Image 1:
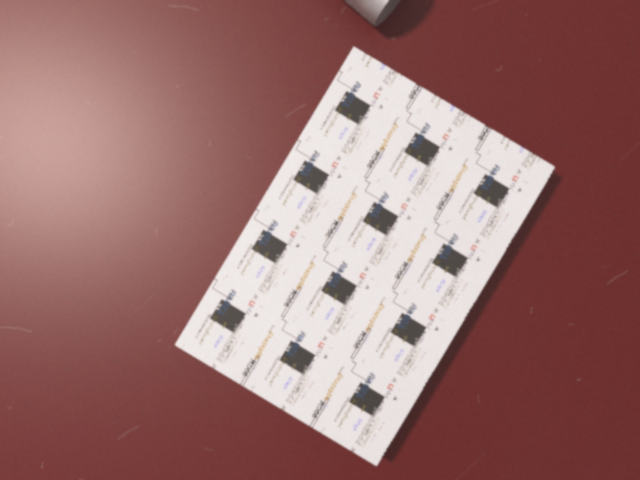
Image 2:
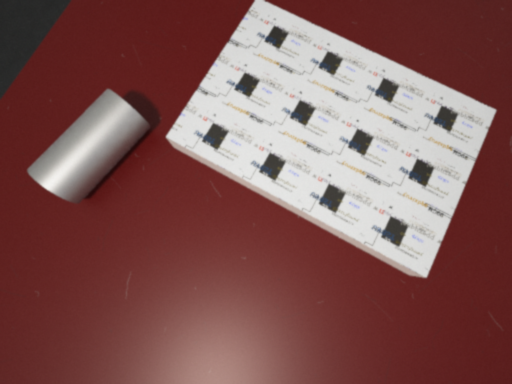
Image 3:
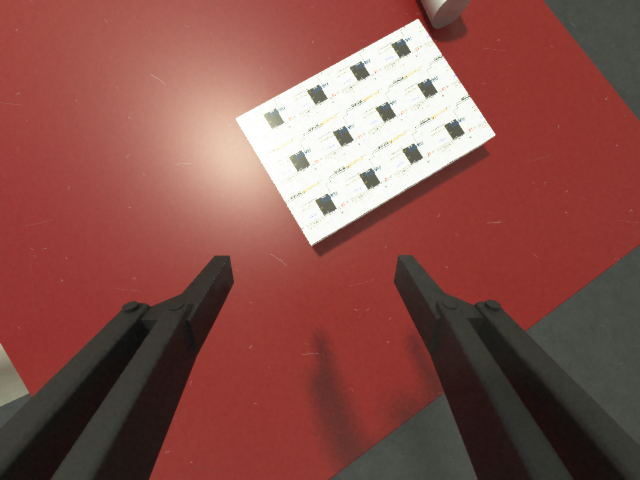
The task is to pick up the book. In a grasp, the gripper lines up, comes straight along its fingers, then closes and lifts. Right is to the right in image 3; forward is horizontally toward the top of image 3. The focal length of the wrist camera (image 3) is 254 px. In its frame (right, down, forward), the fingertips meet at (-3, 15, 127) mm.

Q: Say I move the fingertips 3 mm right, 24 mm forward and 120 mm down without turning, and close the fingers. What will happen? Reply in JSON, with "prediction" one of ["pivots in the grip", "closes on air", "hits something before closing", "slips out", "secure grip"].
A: {"prediction": "slips out"}

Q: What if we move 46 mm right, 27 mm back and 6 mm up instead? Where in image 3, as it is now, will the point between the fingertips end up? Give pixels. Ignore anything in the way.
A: (412, 327)

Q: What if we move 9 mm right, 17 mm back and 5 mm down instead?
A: (332, 302)

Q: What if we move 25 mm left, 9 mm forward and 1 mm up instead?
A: (264, 252)

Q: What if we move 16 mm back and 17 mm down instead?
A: (314, 297)
